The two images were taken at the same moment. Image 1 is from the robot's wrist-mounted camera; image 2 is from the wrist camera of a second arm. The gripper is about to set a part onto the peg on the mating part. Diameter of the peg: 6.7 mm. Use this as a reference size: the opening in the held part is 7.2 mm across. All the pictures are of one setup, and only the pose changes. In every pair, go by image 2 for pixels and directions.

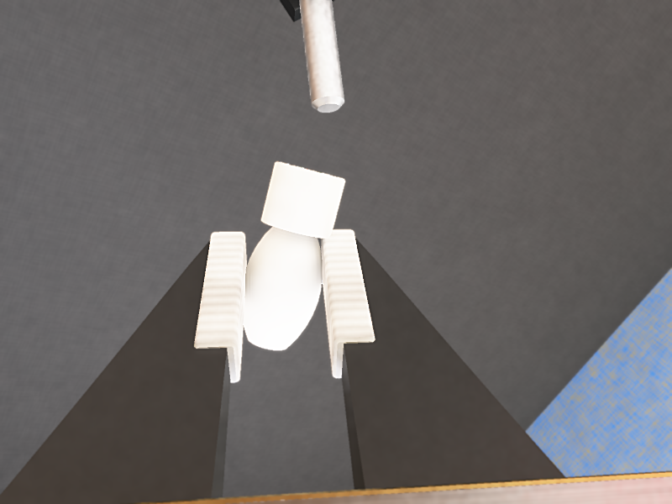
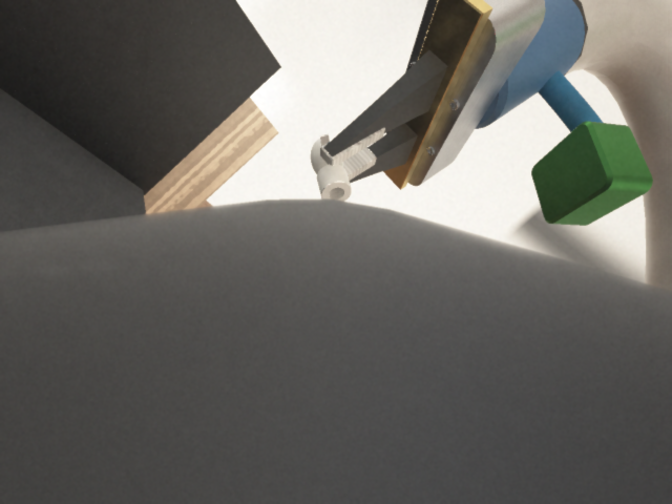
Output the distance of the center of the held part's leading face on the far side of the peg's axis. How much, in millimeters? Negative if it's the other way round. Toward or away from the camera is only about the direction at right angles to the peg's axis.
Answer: 5.0
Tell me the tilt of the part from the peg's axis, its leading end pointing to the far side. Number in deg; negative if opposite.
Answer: -20.3
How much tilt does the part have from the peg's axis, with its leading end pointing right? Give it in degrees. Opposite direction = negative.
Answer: 17.2
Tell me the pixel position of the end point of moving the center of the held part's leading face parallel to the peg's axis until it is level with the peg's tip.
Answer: [333, 219]

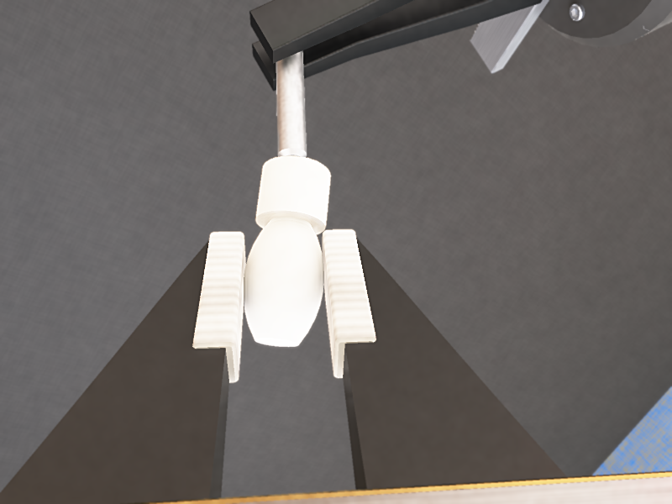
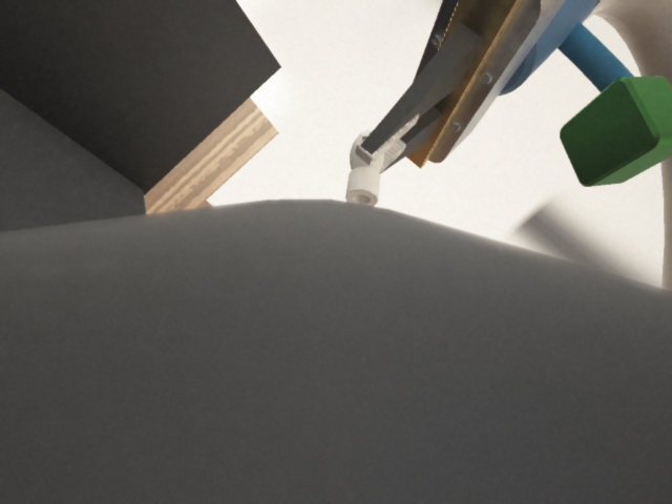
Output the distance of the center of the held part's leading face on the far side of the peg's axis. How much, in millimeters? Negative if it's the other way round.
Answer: -0.1
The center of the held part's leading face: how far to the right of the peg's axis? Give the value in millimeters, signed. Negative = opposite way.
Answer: 11.2
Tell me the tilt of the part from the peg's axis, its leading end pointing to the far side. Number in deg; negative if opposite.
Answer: -7.6
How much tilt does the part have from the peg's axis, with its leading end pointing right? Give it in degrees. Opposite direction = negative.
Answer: -0.1
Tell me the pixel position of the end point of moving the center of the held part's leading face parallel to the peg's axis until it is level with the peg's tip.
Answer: [359, 218]

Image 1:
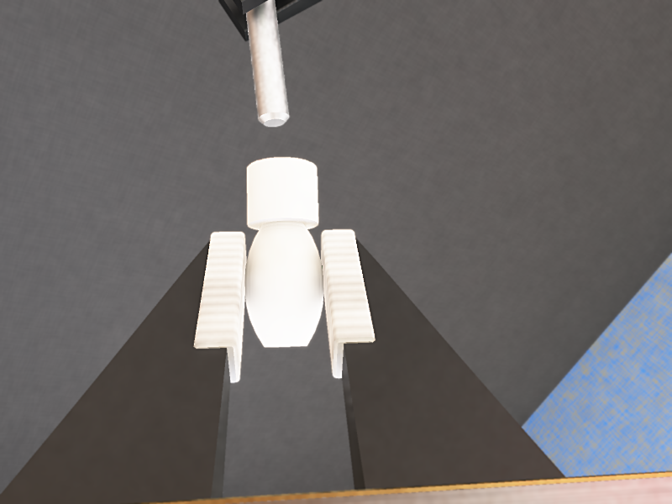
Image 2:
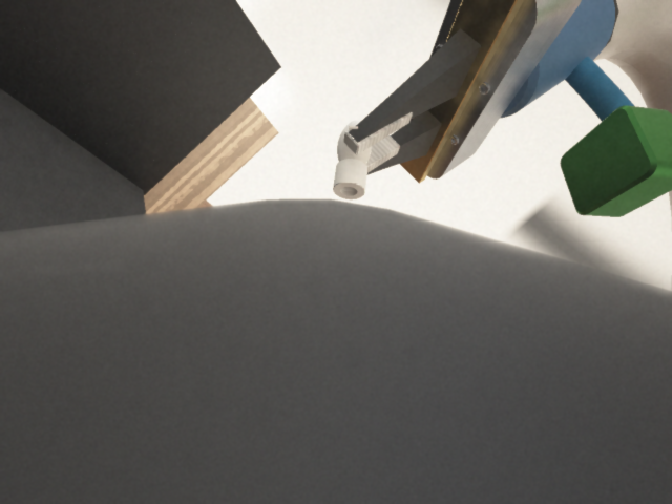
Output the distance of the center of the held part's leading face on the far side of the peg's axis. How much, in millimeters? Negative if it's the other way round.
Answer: -0.2
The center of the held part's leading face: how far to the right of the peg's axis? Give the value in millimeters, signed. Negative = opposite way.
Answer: 5.3
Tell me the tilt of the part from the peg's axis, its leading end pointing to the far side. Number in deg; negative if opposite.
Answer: -5.4
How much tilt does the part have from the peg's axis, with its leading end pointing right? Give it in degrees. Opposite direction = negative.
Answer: 0.3
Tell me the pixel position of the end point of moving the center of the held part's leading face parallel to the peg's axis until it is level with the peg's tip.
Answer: [345, 216]
